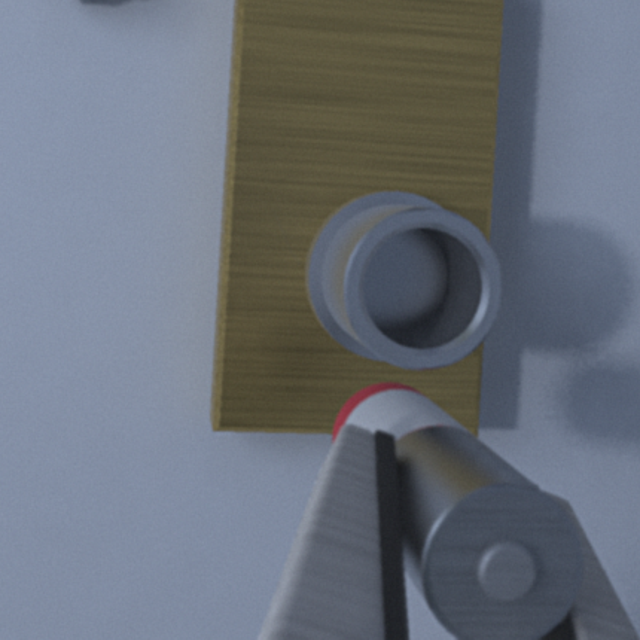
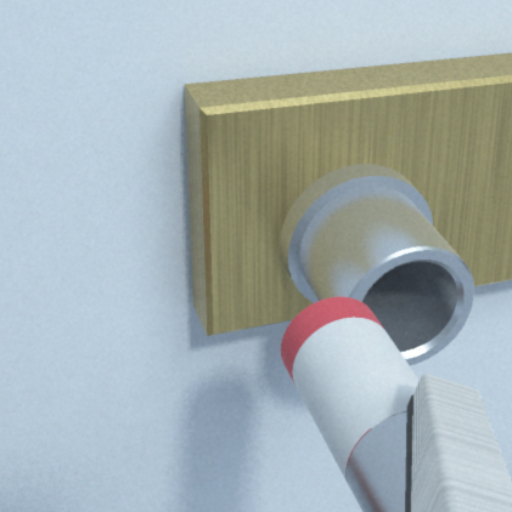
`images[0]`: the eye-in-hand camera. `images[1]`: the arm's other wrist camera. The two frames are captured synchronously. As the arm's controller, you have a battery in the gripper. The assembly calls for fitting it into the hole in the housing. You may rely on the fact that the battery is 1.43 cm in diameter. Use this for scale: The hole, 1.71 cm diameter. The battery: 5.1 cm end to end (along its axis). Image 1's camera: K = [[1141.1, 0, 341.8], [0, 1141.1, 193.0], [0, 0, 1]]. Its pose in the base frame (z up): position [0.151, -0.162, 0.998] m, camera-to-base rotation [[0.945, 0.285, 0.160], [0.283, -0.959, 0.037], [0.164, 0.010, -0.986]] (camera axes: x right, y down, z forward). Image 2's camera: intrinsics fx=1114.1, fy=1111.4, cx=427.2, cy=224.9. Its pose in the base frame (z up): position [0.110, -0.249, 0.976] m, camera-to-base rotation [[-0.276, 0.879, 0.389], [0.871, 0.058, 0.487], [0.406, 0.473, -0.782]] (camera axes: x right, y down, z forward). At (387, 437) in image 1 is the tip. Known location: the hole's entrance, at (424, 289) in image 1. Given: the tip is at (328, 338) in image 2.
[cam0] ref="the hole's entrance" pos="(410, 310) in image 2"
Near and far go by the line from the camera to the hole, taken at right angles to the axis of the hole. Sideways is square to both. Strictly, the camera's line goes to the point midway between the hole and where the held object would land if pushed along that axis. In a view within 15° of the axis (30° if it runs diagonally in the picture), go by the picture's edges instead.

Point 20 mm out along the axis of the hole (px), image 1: (463, 304)
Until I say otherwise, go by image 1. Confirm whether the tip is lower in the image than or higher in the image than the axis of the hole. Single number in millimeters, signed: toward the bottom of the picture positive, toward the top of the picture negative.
+17.7
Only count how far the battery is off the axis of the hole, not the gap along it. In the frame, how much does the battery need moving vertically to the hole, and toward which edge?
17.7 mm, toward the top edge
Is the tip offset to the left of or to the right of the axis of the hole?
Left
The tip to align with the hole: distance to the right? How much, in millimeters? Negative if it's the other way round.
+7.8
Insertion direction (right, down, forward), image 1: [-0.16, -0.01, 0.99]
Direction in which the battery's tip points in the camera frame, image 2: [-0.40, -0.47, 0.78]
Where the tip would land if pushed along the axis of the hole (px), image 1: (369, 418)
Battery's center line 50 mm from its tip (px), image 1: (504, 568)
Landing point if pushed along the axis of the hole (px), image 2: (301, 294)
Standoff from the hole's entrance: 12.0 mm
